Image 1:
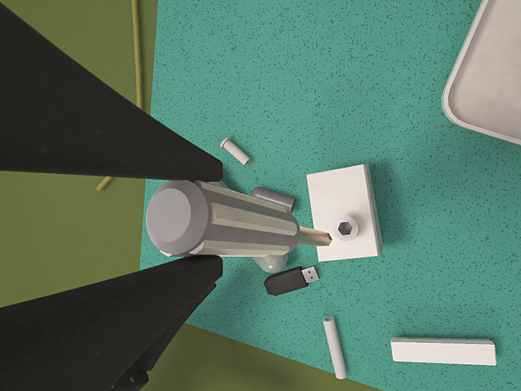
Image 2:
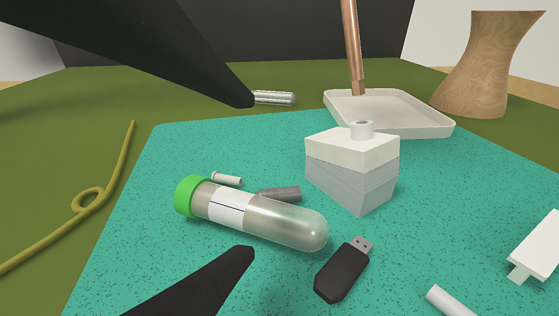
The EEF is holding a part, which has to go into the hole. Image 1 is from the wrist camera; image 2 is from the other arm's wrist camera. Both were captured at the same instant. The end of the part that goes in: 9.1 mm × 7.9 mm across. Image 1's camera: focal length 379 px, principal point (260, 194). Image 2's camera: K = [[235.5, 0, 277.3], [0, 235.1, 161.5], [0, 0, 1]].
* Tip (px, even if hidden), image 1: (325, 239)
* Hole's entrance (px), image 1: (345, 228)
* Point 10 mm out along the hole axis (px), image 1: (342, 228)
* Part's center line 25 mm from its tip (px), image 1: (313, 237)
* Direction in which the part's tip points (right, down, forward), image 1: [0.41, 0.15, 0.90]
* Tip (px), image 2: (358, 95)
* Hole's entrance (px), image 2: (361, 122)
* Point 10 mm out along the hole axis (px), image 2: (361, 109)
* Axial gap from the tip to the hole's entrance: 22.1 mm
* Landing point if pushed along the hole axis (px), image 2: (359, 126)
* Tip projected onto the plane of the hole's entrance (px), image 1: (332, 238)

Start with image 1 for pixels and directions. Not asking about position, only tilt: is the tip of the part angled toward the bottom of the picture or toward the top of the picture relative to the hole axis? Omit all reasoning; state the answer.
Down

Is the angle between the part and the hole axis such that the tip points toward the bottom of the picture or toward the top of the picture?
Down

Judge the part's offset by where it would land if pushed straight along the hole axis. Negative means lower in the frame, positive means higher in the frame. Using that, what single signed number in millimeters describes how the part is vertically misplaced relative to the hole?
-6.6 mm

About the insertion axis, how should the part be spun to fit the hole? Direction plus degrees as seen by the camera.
CCW 9.1°

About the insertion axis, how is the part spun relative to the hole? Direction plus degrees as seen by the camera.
CW 9.1°

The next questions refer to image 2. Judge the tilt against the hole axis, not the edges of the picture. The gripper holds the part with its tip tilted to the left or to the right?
The tip is tilted to the right.

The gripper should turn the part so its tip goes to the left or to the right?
So the tip goes to the left.
